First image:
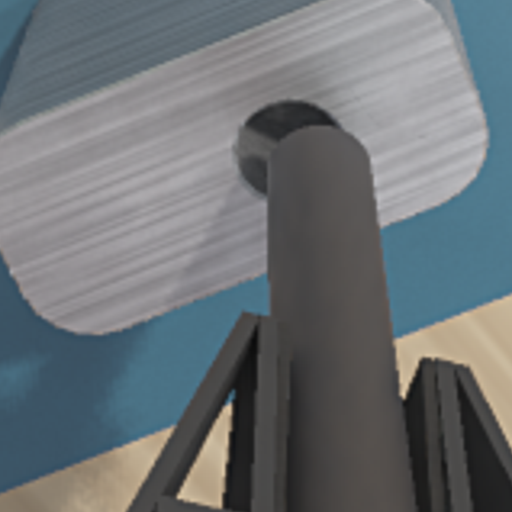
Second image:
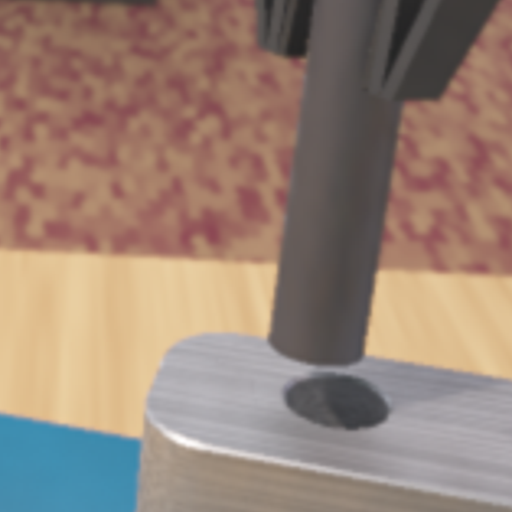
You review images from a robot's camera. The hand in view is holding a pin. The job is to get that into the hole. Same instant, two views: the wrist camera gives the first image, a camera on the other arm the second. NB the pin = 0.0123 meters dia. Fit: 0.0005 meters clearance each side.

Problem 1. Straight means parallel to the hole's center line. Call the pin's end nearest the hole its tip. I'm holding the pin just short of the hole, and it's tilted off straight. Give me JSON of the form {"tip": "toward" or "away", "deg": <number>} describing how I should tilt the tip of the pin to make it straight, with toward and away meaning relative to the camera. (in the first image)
{"tip": "away", "deg": 4}
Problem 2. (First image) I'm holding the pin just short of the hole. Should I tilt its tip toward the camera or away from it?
Away from the camera.
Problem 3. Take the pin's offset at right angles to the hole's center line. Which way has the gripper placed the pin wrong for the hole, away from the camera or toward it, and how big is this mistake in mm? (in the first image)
Toward the camera, 1.2 mm.
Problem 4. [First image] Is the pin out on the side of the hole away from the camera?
No
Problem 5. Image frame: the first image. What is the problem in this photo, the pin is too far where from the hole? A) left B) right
B
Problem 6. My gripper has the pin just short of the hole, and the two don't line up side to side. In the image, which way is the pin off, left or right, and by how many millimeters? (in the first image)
Right, 3.3 mm
